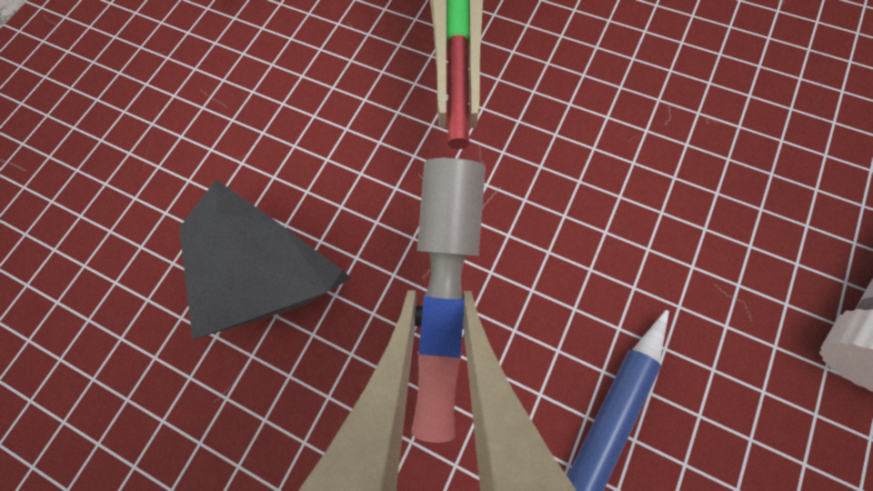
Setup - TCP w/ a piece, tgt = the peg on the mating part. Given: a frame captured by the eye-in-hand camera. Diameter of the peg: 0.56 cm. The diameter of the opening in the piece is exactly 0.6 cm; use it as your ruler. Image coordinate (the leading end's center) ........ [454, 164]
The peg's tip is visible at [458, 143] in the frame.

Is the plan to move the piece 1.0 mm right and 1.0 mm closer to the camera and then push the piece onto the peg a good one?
Not yet. Tilt the piece's rear end 5.0° right and 17.7° closer to the camera, pivoting on its leading end. Then make that move, and push it straight on.
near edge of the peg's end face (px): [458, 138]
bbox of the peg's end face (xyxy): [447, 138, 469, 149]
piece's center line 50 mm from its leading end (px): [439, 360]
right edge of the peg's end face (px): [469, 143]
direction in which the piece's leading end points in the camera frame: [0.08, -1.00, 0.02]
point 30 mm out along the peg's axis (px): [459, 255]
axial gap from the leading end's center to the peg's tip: 5.3 mm
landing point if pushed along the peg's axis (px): [454, 145]
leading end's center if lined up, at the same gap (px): [458, 162]
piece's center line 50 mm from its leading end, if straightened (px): [455, 365]
